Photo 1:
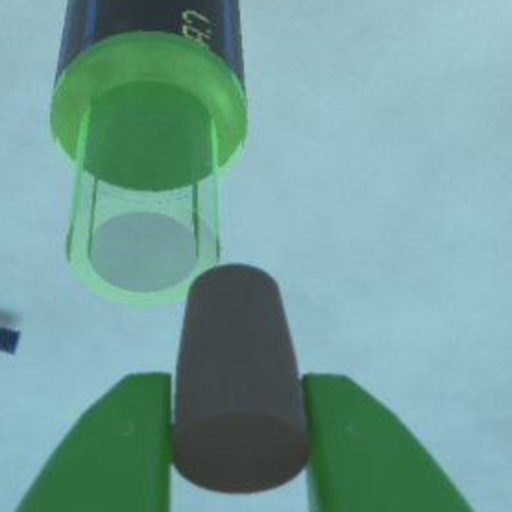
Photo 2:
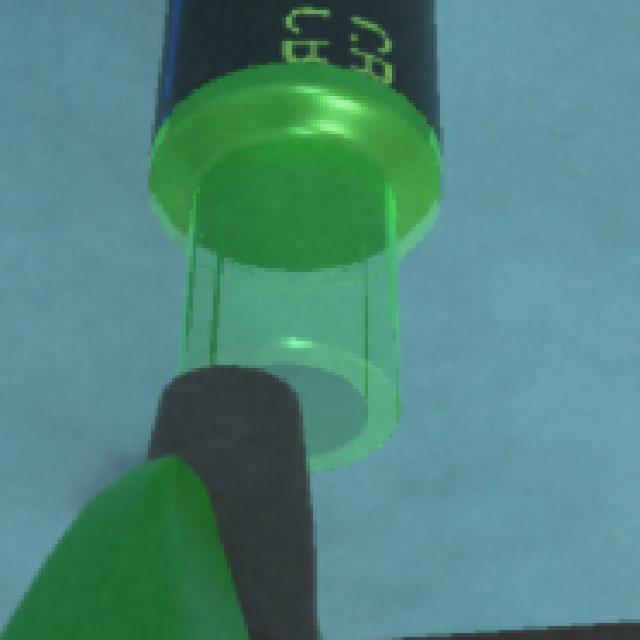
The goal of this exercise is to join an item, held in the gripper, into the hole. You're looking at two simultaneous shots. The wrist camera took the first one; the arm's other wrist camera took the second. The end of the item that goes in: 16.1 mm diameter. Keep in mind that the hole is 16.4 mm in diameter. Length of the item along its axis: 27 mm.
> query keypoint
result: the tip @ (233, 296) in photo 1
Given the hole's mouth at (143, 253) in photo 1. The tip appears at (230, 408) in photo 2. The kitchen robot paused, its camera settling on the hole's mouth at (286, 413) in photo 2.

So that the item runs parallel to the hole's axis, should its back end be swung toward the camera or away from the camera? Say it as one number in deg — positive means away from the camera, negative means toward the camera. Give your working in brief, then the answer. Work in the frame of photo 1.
If it were straight, the item would be seen about 46° from end-on
It's seen about 46° from end-on
Its back end leans 46 - 46 = 0°
Answer: 0
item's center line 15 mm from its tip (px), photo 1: (237, 378)
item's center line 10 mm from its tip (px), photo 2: (224, 499)
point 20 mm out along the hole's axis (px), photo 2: (281, 584)
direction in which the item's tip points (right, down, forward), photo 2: [0.09, -0.80, 0.60]
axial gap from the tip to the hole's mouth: 8.5 mm
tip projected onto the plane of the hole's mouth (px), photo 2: (234, 337)
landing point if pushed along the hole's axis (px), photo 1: (231, 255)

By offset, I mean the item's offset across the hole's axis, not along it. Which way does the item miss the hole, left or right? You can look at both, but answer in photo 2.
left

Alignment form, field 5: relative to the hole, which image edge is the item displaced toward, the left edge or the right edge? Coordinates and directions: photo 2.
Left edge
